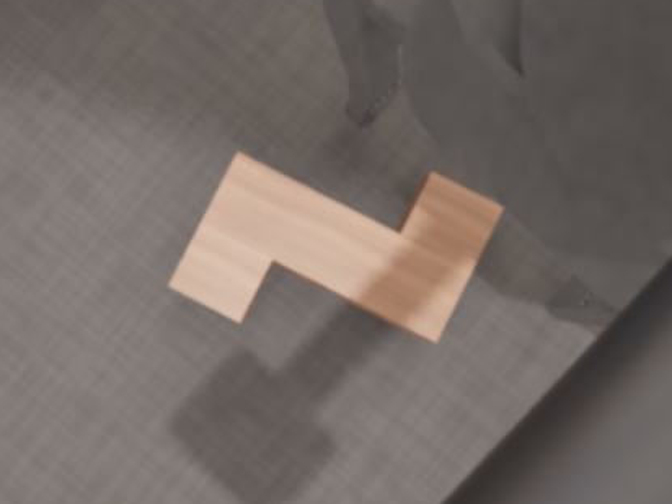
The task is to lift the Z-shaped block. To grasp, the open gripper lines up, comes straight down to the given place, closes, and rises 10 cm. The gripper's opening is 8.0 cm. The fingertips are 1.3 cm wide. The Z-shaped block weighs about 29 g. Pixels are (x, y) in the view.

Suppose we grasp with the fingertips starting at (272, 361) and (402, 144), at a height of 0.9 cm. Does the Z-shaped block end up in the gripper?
Yes.
